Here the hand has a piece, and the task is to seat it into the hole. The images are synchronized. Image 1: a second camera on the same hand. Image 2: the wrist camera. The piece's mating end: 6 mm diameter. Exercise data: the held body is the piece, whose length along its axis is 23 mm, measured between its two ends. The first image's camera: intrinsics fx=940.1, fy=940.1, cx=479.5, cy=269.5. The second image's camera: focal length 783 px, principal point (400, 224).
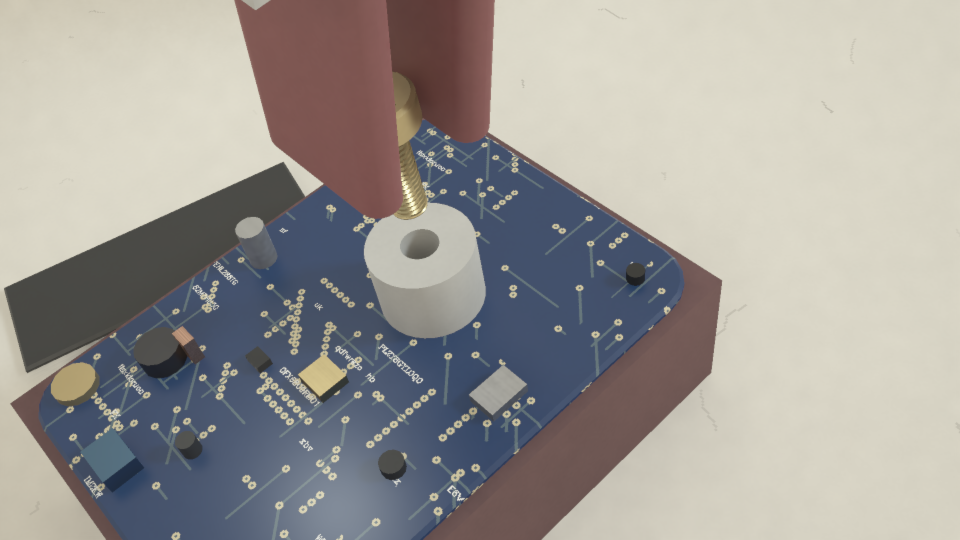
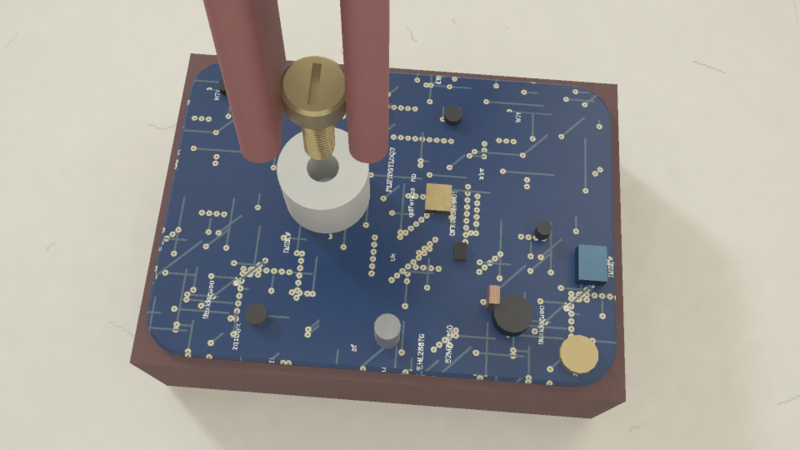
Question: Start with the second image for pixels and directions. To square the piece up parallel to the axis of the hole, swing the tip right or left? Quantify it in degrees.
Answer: right, 2.6 deg

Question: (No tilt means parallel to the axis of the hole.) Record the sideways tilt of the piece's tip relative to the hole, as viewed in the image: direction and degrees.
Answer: Left, 2.6°

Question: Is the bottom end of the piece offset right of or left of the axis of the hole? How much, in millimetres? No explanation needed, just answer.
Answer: right, 0.1 mm
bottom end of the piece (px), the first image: (409, 206)
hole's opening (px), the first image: (419, 244)
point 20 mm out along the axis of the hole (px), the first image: (396, 154)
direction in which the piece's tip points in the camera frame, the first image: [0.15, 0.60, 0.78]
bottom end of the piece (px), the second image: (319, 146)
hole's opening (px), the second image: (322, 167)
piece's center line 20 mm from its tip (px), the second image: (315, 93)
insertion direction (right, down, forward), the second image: [-0.01, 0.35, 0.94]
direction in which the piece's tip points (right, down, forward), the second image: [-0.06, 0.35, 0.93]
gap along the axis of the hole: 9.1 mm
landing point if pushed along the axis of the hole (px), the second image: (323, 166)
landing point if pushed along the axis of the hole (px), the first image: (419, 244)

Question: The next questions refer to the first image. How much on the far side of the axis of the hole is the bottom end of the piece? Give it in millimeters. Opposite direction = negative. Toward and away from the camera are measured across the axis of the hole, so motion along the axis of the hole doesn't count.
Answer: -0.1
